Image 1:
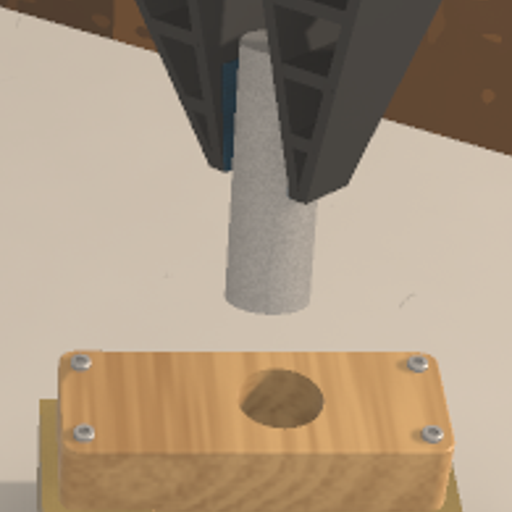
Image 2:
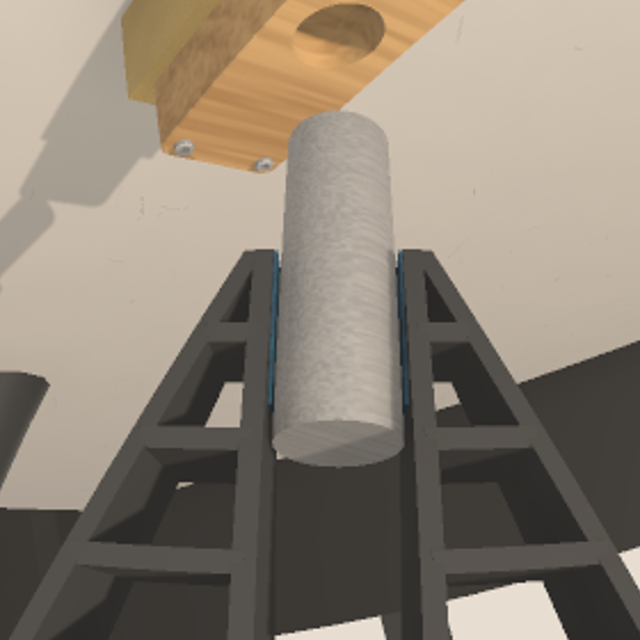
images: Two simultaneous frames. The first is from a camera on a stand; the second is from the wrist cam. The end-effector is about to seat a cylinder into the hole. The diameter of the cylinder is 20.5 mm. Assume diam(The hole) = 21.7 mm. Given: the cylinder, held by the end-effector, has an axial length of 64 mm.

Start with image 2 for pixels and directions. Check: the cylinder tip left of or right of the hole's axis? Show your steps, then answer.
Tip at [338, 147], hole at [338, 37]
Gap along the axis ≈ 28.7 mm
Pushed straight in, it lands at [308, 45]
Its miss has a component of 31.1 px left
Scale that way ≈ 4.44 px/mm
Offset = 31.1 / 4.44 = 7.0 mm
So: left
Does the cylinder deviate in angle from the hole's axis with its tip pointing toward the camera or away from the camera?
away
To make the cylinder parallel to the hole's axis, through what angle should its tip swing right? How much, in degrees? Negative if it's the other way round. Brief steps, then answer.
Tip at [338, 147]
50 mm back along its center line: [338, 366]
If it were straight, that would be at [403, 379]
The difference has a component of 54.6 px left
At about 5.83 px/mm, that's 54.6 / 5.83 = 9.4 mm
Its rear end leans asin(9.4 / 50) = 11° that way, so its tip points right
So: -11
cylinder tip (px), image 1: [267, 297]
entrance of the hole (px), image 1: [280, 398]
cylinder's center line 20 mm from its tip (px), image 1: [272, 220]
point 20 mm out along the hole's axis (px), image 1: [287, 337]
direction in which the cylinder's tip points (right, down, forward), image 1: [-0.03, 0.92, 0.40]
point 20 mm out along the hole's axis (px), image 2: [360, 105]
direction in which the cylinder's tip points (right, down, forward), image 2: [0.00, -0.84, 0.54]
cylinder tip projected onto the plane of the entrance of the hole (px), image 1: [257, 385]
